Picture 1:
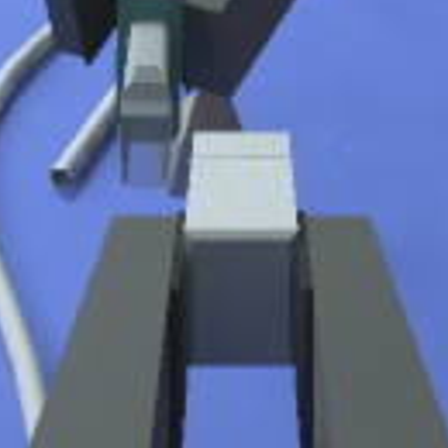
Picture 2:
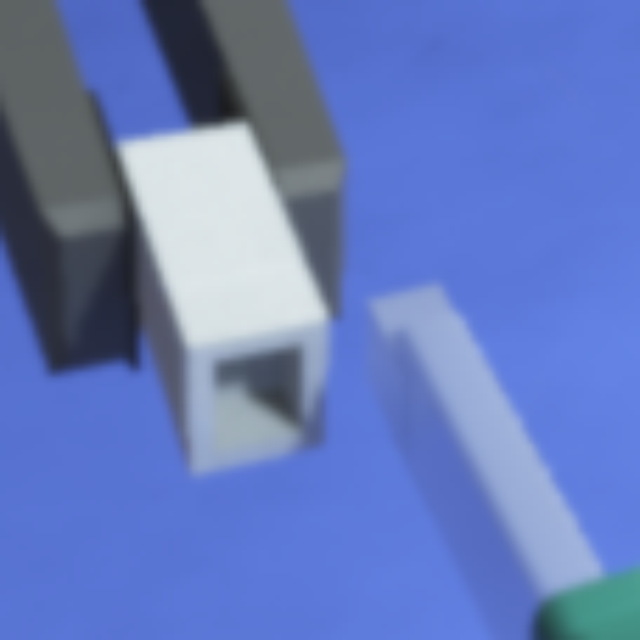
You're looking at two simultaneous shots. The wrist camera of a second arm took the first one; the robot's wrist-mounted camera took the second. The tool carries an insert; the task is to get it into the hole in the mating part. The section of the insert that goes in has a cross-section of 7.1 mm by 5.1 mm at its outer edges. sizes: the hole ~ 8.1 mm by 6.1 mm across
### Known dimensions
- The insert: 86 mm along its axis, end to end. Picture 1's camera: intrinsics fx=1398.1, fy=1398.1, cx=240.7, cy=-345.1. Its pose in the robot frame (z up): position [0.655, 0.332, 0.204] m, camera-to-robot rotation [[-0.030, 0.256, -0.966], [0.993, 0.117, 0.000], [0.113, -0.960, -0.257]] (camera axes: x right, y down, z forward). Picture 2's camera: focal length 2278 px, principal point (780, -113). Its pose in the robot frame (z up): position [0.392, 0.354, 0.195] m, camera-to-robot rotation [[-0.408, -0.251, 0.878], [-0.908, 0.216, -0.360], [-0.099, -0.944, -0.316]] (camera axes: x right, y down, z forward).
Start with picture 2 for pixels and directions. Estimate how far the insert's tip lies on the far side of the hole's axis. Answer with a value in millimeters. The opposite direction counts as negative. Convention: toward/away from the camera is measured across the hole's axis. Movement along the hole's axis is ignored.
-0.8
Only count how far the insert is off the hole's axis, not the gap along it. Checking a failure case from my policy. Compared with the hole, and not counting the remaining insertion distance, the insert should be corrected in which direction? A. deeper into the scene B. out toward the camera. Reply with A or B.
A
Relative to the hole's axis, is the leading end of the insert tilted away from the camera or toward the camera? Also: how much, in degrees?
3° toward
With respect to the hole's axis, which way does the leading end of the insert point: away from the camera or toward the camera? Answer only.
toward
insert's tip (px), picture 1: (144, 150)
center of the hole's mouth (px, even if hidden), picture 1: (241, 190)
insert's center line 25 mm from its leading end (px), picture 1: (148, 82)
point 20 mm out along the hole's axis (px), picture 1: (241, 123)
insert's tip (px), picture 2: (400, 329)
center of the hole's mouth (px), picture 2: (258, 398)
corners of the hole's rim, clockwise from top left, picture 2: (213, 361), (303, 343), (301, 433), (214, 452)
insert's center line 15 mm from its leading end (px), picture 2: (480, 481)
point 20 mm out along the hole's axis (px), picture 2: (338, 612)
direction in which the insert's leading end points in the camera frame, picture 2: [-0.46, -0.51, 0.73]
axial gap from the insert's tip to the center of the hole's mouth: 0.4 mm
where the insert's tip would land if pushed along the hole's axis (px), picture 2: (398, 326)
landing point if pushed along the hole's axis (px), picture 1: (144, 151)
